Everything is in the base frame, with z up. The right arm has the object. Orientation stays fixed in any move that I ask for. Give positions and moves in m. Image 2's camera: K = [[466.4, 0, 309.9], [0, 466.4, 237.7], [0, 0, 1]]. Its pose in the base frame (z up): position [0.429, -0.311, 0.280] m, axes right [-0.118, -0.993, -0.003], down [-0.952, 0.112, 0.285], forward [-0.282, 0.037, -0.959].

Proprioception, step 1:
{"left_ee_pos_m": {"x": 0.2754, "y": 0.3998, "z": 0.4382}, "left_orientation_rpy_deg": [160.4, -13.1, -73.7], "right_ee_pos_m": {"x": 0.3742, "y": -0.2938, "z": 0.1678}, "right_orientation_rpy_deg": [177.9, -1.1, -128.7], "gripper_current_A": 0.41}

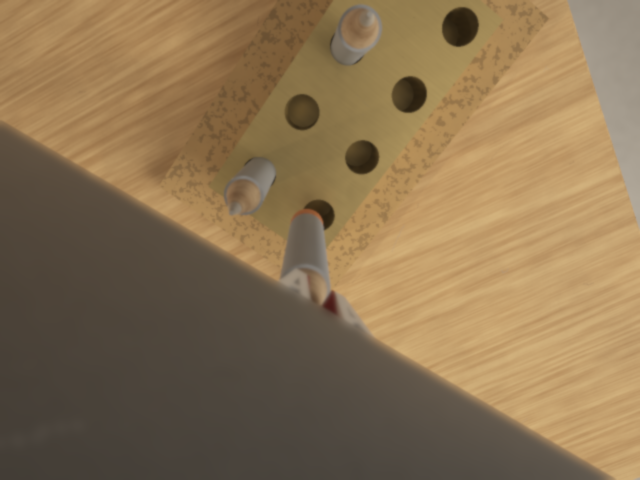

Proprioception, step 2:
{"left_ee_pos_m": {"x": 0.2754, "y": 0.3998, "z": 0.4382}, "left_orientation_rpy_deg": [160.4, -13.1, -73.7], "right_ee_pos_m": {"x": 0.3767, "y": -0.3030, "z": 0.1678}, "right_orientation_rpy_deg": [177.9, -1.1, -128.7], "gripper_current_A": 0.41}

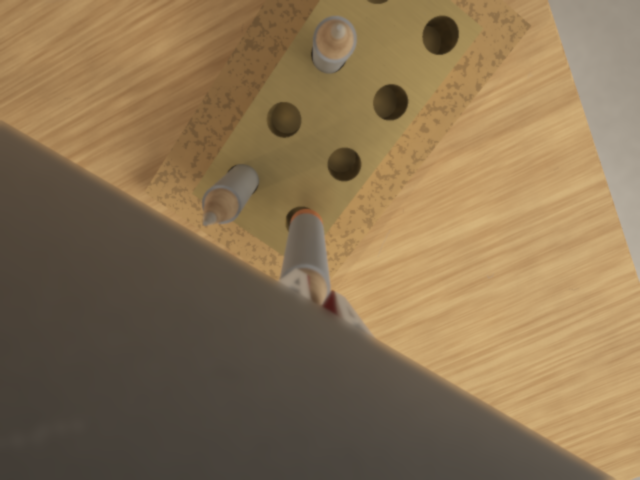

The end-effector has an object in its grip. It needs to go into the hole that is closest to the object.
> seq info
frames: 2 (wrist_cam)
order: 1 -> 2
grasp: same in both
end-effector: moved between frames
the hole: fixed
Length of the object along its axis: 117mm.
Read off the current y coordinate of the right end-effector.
-0.3030 m

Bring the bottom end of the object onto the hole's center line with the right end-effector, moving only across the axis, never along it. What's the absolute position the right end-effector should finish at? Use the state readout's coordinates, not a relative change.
{"x": 0.3728, "y": -0.2995, "z": 0.1678}
